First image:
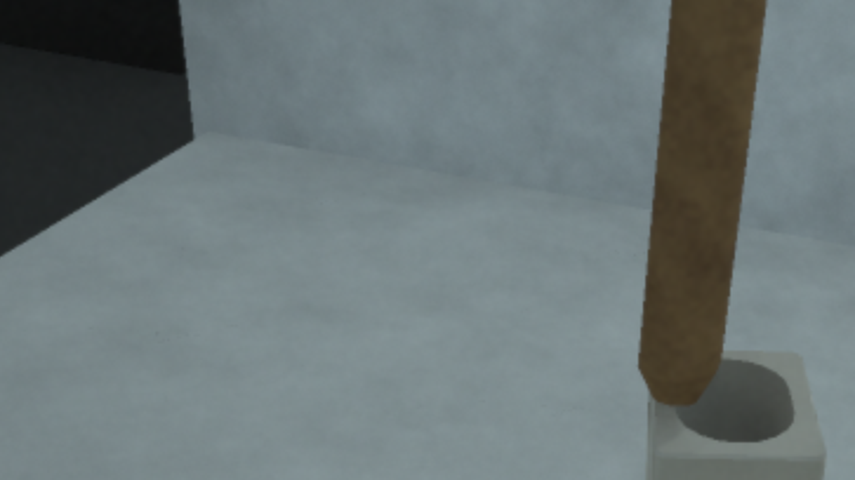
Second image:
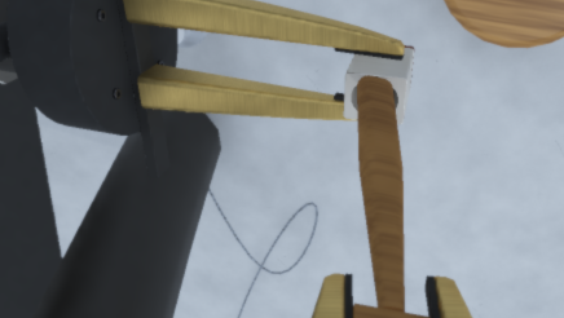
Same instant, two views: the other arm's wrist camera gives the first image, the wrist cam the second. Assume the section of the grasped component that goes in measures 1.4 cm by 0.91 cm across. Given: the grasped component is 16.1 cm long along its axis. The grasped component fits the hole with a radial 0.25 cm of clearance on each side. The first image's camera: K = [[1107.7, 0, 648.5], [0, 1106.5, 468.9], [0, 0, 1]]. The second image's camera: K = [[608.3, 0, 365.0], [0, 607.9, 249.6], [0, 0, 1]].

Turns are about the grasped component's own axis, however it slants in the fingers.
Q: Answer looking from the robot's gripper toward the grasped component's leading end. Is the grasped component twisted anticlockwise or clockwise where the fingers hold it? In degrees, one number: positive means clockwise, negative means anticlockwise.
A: 12.5
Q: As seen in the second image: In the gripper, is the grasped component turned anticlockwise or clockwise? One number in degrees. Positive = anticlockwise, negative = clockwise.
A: -12.5
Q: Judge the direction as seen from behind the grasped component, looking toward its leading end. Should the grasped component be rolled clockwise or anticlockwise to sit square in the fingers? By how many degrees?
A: anticlockwise, 12.5 degrees
